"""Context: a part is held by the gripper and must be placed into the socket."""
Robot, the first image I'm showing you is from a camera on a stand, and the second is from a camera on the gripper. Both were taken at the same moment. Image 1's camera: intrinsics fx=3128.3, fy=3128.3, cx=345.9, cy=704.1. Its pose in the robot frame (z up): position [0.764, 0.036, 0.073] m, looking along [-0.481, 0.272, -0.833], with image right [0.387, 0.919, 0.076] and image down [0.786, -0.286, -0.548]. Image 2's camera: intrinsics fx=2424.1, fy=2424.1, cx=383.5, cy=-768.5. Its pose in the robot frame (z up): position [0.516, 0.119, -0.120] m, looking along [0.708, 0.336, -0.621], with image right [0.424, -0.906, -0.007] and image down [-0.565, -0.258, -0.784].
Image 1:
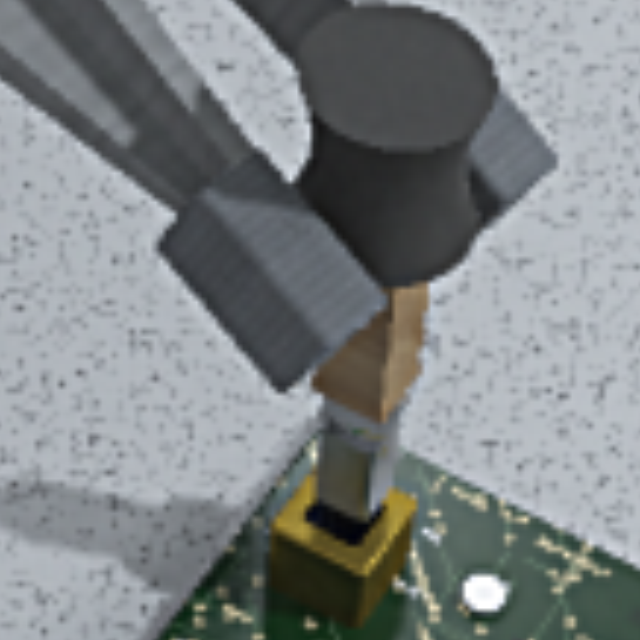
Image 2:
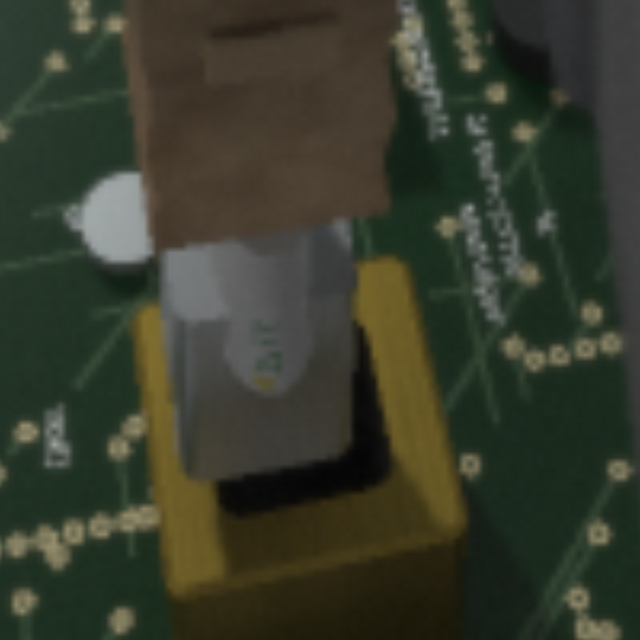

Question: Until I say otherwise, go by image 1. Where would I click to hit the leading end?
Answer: (353, 489)
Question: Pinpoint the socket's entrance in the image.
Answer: (344, 511)
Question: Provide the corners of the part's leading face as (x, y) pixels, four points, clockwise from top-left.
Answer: (342, 453), (397, 481), (364, 525), (310, 496)
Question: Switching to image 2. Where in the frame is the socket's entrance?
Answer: (293, 413)
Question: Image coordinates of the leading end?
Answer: (255, 389)
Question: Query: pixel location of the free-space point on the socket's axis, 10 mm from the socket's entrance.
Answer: (286, 303)
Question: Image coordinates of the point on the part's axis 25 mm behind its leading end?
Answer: (252, 71)
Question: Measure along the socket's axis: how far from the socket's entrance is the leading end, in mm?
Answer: 2.8 mm
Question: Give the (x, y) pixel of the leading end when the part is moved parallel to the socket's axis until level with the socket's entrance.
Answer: (257, 419)
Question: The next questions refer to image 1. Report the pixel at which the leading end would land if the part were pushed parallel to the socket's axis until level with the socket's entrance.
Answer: (352, 503)
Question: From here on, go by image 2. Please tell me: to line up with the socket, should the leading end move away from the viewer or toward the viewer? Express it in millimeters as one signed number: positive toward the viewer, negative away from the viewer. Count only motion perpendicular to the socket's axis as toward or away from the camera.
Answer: -0.1
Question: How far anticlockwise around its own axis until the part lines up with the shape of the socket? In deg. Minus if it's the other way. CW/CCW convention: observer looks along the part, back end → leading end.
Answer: 0.5
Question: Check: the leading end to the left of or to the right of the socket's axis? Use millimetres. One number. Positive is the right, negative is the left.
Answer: -1.7
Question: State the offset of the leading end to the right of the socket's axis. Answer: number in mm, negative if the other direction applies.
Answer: -1.7
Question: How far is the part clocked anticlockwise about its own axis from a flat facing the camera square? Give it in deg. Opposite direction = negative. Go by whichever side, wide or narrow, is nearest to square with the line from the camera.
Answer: 8.4
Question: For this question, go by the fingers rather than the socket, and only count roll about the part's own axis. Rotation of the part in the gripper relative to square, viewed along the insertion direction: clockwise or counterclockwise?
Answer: Counterclockwise
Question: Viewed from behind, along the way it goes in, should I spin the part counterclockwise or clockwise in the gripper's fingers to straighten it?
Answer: clockwise
